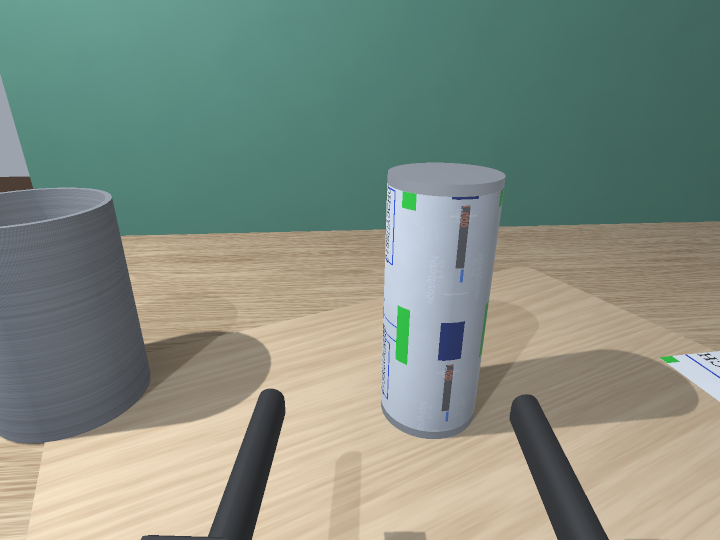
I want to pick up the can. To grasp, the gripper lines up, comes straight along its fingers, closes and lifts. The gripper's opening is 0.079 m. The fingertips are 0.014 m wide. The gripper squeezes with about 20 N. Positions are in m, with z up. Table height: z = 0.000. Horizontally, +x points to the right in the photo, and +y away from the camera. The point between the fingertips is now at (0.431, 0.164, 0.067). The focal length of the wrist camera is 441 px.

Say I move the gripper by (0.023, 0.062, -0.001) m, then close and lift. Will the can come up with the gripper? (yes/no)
no

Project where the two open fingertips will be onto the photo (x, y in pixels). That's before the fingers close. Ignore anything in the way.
(352, 320) and (517, 323)

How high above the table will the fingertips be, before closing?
0.066 m
